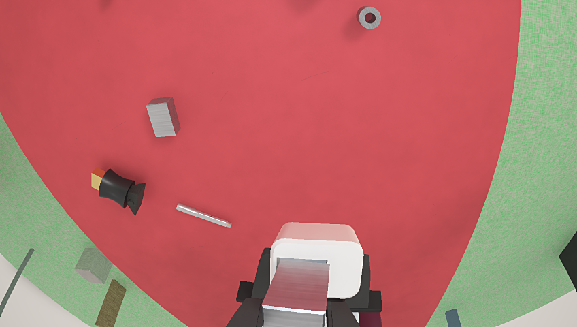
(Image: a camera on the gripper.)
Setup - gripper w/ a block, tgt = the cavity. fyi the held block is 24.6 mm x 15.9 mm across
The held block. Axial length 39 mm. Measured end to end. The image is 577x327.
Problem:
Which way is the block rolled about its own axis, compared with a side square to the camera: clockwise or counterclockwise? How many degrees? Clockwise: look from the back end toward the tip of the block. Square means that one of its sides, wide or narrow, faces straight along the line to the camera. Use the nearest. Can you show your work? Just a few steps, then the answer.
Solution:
Across its tip, its midline runs from (282, 272) to (327, 275)
Square to the camera, that would run from (282, 269) to (326, 278)
So it's rolled about 9° counterclockwise
Answer: counterclockwise, 9°
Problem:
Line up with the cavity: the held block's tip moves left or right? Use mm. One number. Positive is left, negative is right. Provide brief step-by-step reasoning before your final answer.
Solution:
Tip at (304, 274), cavity at (301, 274)
Gap along the axis ≈ 1.8 mm
Pushed straight in, it lands at (304, 272)
Its miss has a component of 3.5 px right
Scale that way ≈ 1.94 px/mm
Offset = 3.5 / 1.94 = 1.8 mm
Answer: +1.8
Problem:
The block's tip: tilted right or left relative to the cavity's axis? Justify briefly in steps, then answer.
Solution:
Tip at (304, 274)
30 mm back along its center line: (296, 310)
If it were straight, that would be at (300, 303)
The difference has a component of 3.6 px left
At about 2.42 px/mm, that's 3.6 / 2.42 = 1.5 mm
Its back end leans asin(1.5 / 30) = 3° that way, so its tip points right
Answer: right
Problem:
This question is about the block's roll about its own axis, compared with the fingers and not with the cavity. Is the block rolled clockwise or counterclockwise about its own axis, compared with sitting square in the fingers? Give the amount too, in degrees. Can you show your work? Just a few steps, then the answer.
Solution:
Across its tip, its midline runs from (282, 272) to (327, 275)
Square in the fingers, that would run from (282, 271) to (327, 276)
So it's rolled about 1° counterclockwise
Answer: counterclockwise, 1°
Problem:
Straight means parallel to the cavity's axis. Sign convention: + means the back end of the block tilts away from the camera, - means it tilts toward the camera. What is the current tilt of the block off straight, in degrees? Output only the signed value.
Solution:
+8
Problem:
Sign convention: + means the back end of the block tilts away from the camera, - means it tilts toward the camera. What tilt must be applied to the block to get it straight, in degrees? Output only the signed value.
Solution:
-8
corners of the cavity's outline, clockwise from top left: (276, 257), (327, 260), (325, 289), (276, 286)
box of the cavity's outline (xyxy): [276, 257, 327, 289]
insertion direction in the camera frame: [0.10, -0.03, 0.99]
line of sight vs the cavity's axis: 25°
